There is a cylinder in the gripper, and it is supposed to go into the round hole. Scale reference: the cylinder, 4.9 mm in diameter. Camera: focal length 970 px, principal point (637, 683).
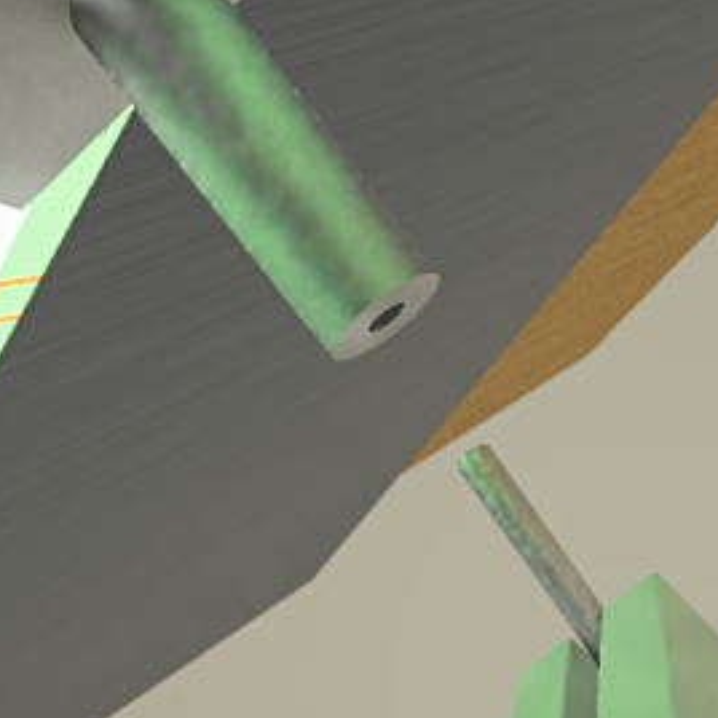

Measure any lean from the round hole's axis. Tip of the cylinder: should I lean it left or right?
Left.
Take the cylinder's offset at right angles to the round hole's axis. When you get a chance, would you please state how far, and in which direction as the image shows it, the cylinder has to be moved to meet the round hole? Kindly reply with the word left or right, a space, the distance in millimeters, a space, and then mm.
right 2 mm
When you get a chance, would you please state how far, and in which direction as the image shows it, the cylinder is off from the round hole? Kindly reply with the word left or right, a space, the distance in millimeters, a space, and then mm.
left 2 mm
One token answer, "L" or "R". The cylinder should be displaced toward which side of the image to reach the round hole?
R
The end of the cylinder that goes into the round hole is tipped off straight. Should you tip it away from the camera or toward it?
toward
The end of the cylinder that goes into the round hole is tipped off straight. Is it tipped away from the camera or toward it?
away
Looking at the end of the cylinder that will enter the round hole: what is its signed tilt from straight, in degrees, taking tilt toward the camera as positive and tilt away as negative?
-5°
